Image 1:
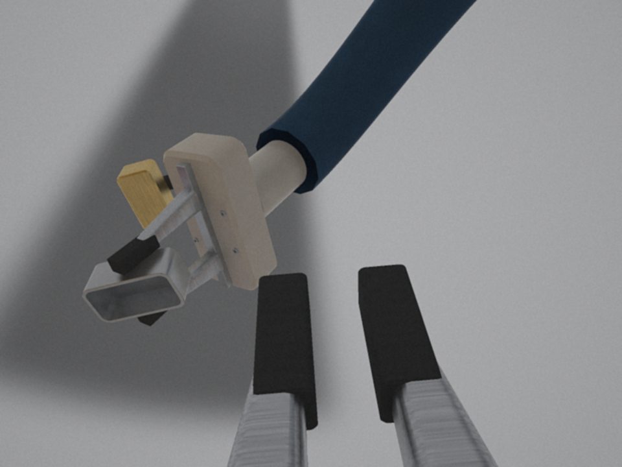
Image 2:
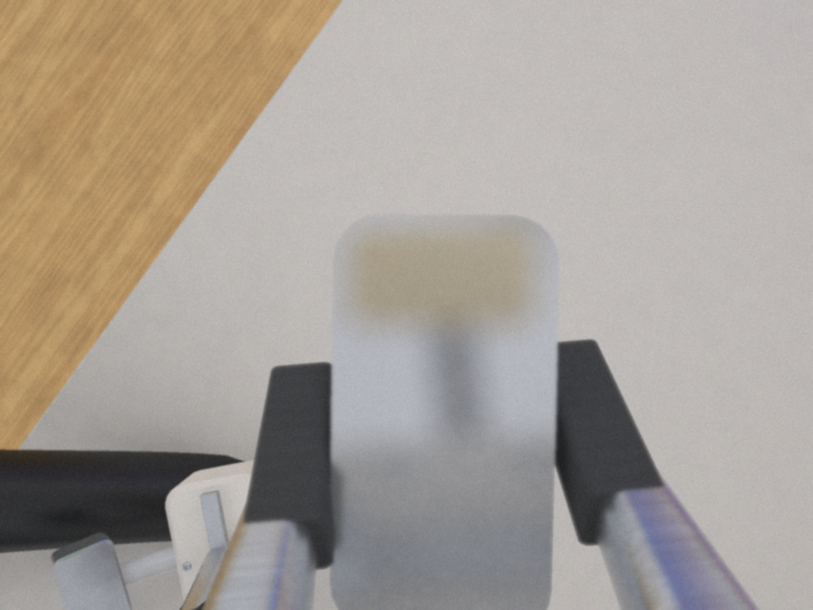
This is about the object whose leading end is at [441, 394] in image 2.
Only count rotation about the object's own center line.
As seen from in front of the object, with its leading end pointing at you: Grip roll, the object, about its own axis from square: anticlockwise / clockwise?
Anticlockwise

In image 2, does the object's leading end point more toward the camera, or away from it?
Away

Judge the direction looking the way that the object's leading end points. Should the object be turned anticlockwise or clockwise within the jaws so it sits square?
Anticlockwise

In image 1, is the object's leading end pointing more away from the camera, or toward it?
Toward

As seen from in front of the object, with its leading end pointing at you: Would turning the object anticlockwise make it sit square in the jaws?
No

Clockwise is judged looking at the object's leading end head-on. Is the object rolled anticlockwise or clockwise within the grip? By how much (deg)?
Anticlockwise, 6 deg
